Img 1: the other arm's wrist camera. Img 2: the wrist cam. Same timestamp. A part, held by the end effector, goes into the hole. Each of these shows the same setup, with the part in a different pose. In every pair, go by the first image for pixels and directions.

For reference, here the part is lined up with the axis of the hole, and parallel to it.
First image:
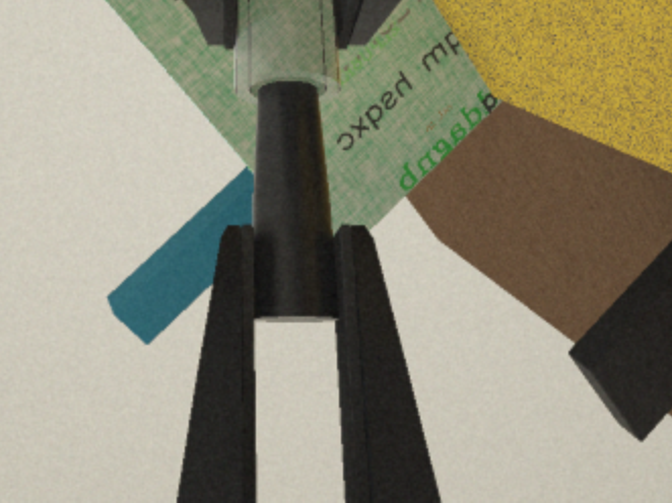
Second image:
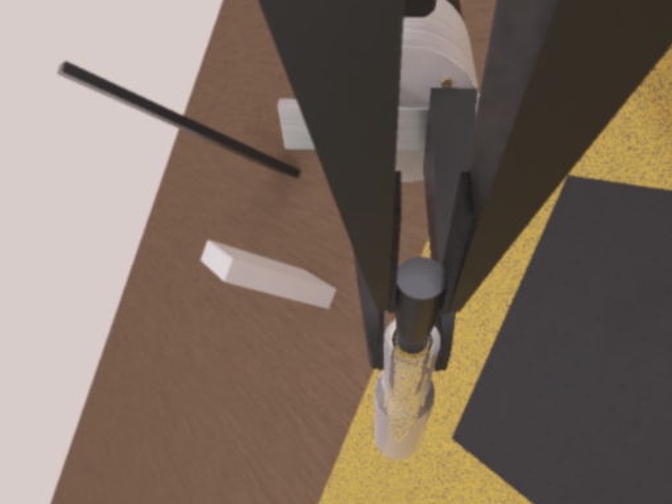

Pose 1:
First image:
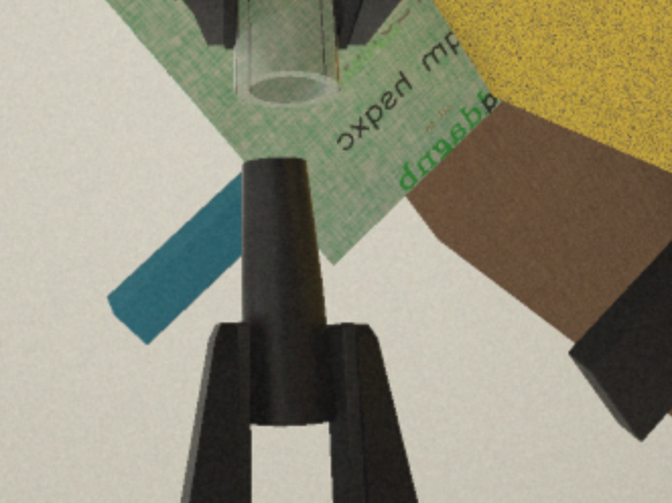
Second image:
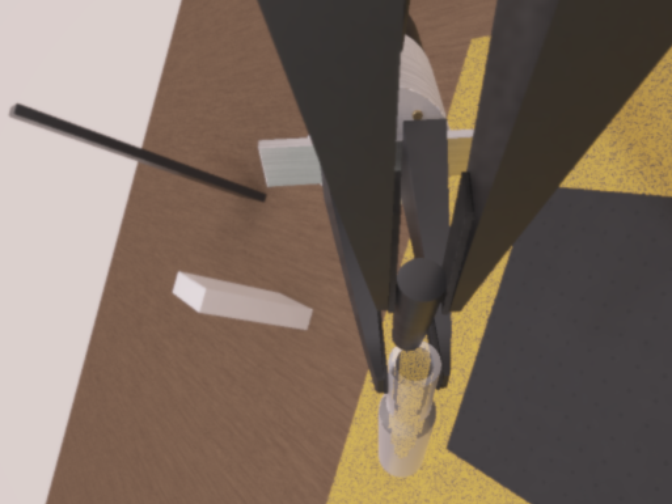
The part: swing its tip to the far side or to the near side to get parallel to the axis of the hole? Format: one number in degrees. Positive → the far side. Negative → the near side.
5
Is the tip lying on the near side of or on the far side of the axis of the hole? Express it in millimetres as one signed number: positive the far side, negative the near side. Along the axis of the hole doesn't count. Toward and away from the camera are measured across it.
-3.2
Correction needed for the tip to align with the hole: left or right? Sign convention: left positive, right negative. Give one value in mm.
-2.3
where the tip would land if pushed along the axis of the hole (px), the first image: (272, 83)

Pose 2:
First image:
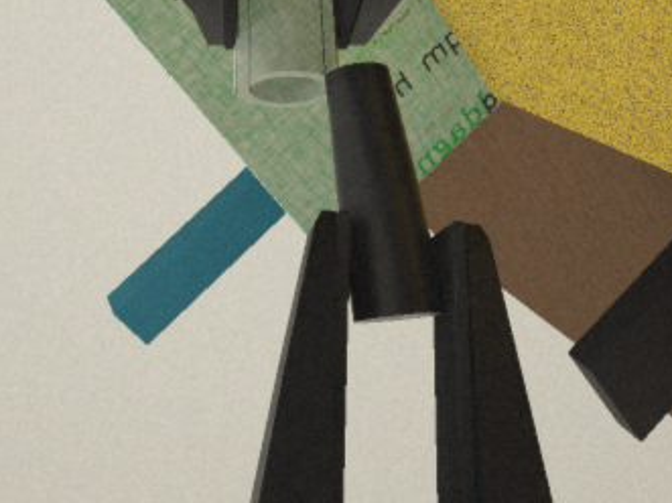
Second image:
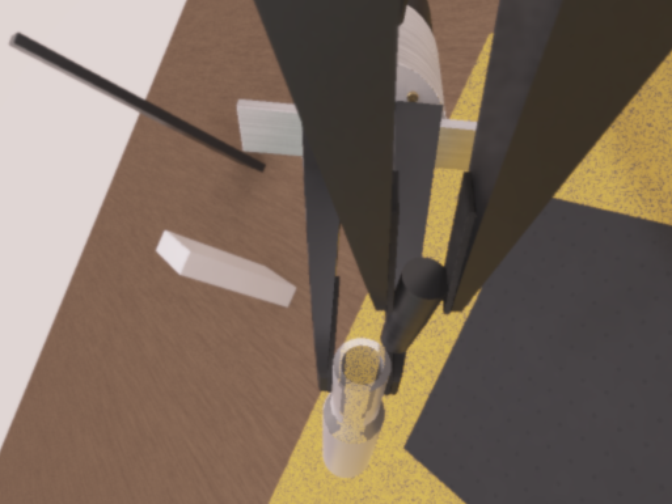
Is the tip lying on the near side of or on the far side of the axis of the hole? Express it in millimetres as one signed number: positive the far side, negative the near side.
-7.1
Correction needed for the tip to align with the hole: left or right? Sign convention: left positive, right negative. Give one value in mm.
10.4
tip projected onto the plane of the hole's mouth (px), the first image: (356, 70)

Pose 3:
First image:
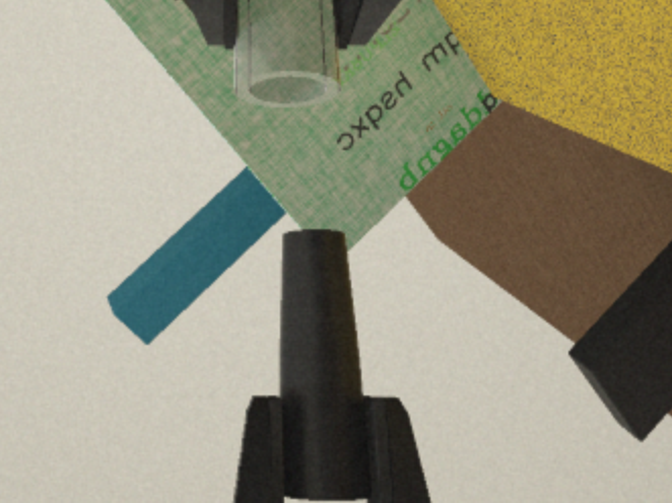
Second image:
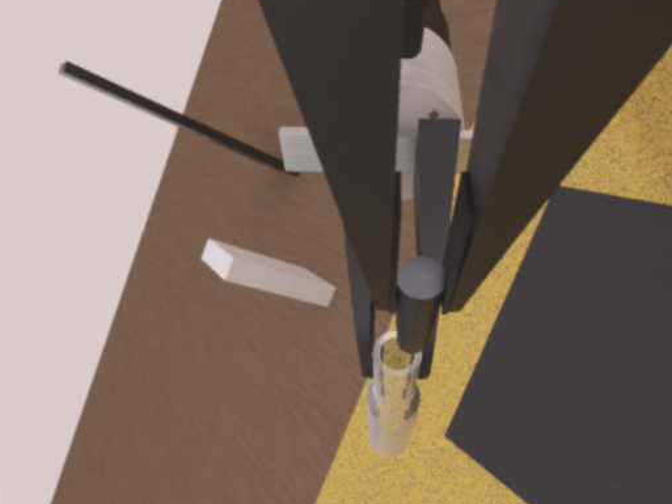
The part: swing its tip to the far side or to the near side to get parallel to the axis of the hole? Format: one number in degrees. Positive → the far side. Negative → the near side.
0
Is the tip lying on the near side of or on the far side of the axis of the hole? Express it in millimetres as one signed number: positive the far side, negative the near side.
5.2
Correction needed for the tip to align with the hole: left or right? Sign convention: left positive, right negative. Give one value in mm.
3.0
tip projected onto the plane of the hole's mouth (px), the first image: (307, 101)

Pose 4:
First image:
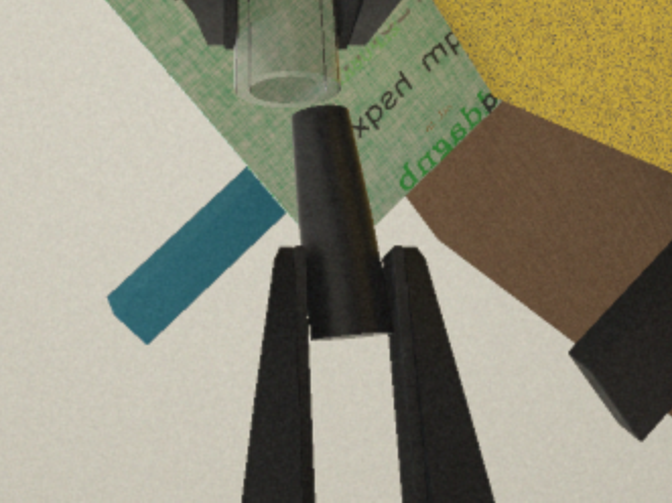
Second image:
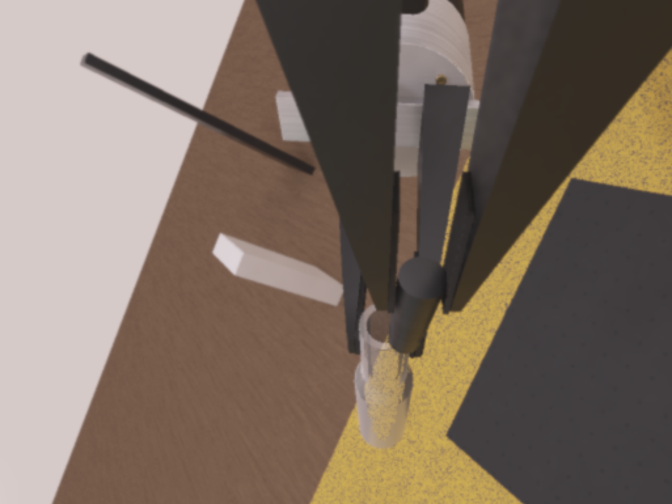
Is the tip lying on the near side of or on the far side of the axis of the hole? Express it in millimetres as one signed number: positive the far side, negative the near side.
5.9
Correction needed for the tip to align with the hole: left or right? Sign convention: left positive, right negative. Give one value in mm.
4.8
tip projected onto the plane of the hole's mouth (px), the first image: (319, 102)

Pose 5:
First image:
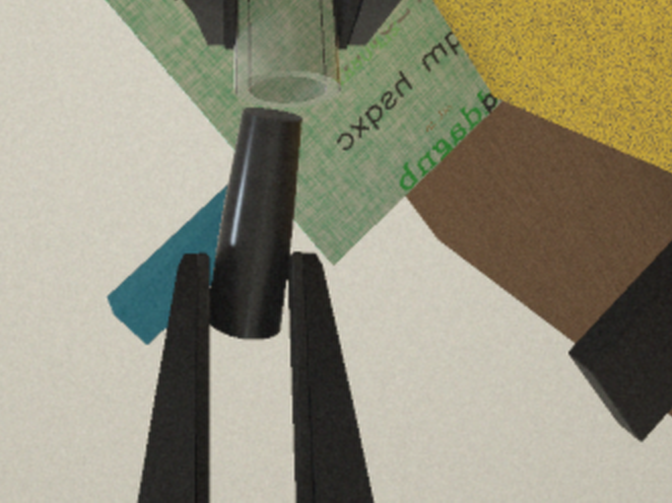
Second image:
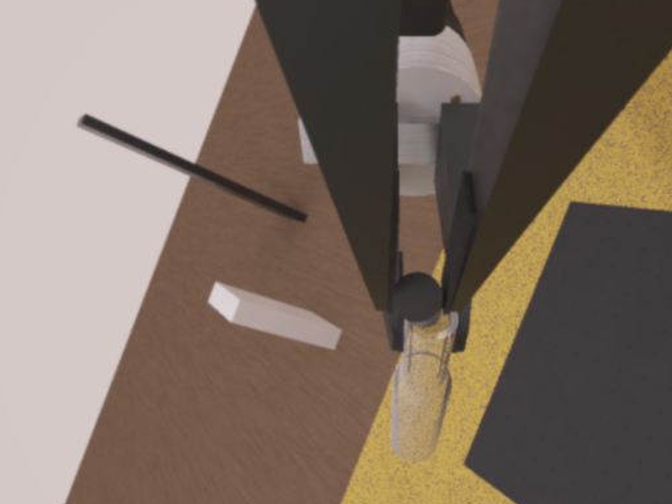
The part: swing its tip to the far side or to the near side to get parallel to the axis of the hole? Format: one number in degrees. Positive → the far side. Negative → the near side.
28
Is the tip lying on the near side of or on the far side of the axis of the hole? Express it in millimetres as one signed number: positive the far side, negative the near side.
0.6
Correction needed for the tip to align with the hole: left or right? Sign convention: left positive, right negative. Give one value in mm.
-2.5
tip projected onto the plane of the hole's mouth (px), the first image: (271, 92)
